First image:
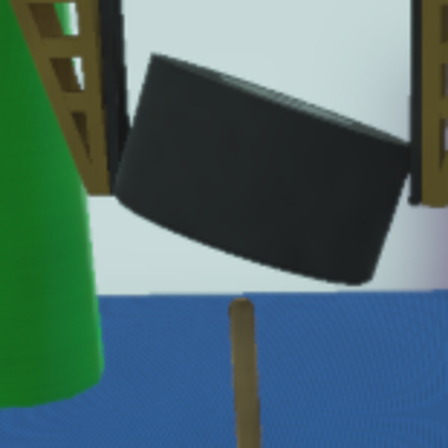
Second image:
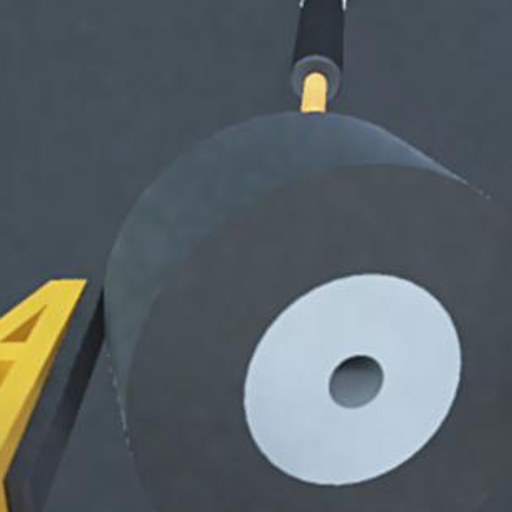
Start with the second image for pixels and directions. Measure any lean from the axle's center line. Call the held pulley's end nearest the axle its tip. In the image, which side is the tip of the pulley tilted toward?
Left
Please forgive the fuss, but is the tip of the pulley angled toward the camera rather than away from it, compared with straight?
No
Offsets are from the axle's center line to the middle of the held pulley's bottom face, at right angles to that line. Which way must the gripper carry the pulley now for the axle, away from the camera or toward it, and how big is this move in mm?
Away from the camera, 3 mm.
